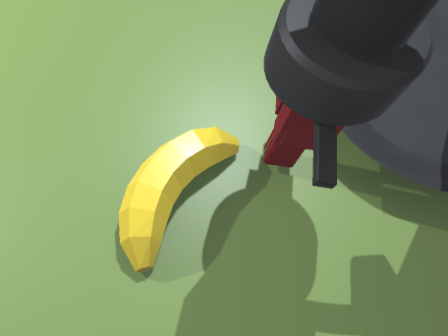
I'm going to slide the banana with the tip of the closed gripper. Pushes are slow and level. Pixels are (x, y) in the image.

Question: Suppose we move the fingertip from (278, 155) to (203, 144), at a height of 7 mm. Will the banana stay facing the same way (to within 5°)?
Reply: No.
